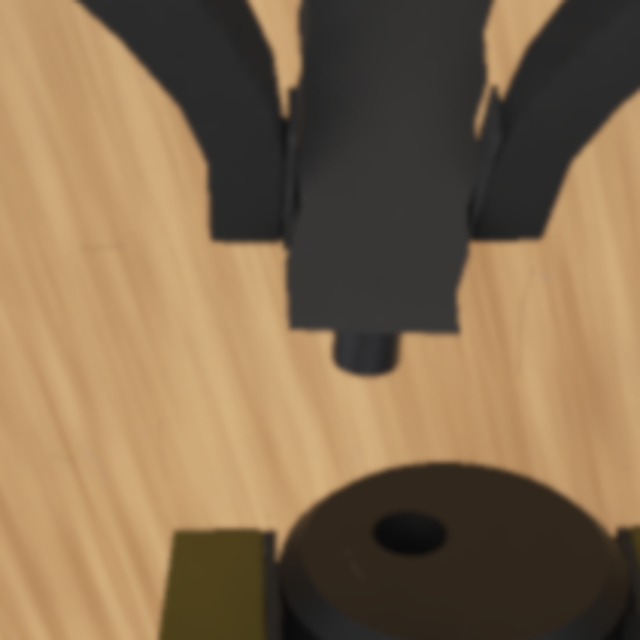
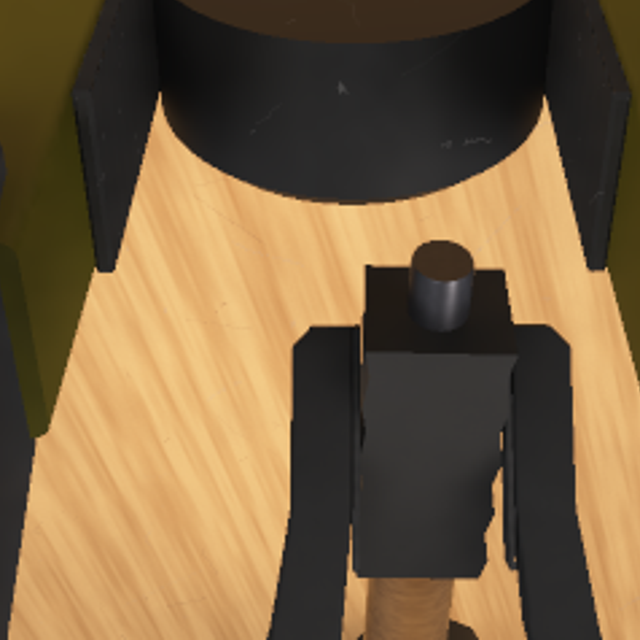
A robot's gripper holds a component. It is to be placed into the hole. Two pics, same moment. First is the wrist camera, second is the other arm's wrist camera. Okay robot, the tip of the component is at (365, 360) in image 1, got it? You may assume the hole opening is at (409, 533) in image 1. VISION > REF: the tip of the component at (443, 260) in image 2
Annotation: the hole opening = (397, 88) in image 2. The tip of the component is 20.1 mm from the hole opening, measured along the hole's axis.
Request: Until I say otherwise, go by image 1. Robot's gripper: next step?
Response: Move the component 4.9 mm right and 0.7 mm away from the camera. Then slide it straight in.
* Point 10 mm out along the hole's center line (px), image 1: (414, 449)
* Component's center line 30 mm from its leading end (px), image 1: (389, 49)
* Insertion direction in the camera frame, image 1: [-0.01, 0.79, 0.61]
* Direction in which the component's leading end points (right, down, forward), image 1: [-0.04, 0.81, 0.59]
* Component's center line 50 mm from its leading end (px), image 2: (411, 576)
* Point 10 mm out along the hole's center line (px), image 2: (395, 176)
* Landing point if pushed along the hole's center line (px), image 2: (451, 89)
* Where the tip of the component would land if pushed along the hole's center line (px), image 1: (358, 535)
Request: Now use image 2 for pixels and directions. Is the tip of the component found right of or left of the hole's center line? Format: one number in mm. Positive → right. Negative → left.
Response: 5.0
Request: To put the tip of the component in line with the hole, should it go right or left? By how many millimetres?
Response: Left, 5.0 mm
